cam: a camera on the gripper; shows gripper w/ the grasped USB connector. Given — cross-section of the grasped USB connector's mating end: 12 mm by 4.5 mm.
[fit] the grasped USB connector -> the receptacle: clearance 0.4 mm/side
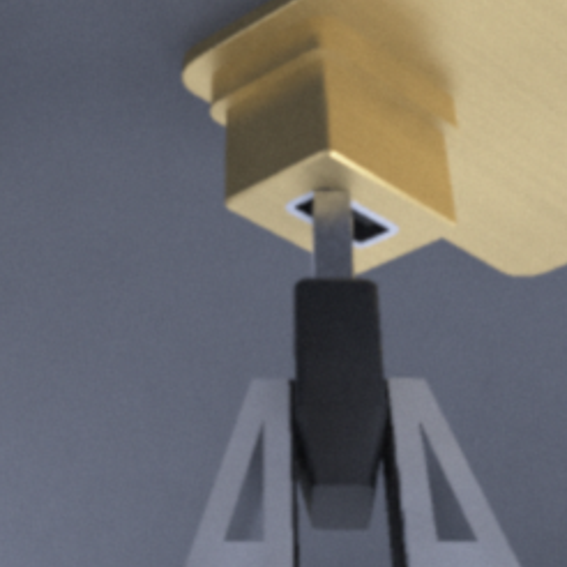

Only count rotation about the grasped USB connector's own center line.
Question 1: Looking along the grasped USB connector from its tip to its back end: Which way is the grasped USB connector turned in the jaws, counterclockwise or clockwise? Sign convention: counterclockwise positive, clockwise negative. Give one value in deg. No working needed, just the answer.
0
